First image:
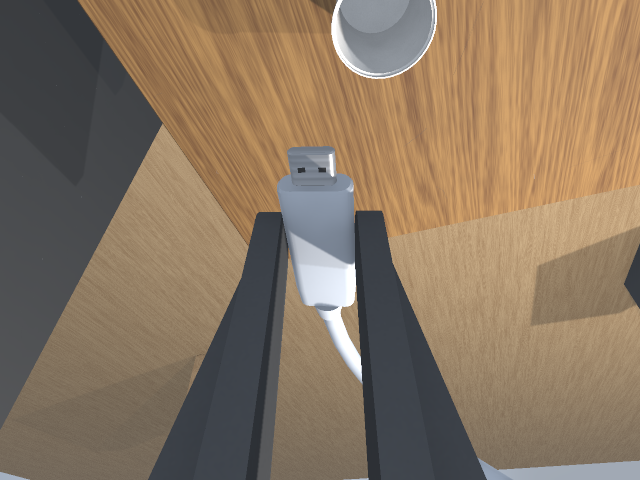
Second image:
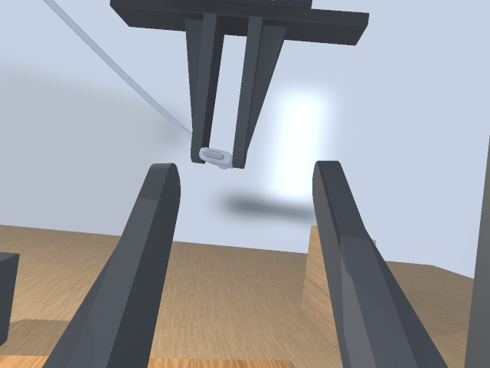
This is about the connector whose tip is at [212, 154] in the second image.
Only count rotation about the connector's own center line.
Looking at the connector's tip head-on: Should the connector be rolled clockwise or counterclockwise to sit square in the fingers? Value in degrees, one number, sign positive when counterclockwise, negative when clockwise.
4
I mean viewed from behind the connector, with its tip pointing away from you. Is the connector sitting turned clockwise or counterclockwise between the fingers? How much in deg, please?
counterclockwise, 4°
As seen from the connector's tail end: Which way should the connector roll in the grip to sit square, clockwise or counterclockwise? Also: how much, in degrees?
clockwise, 4°
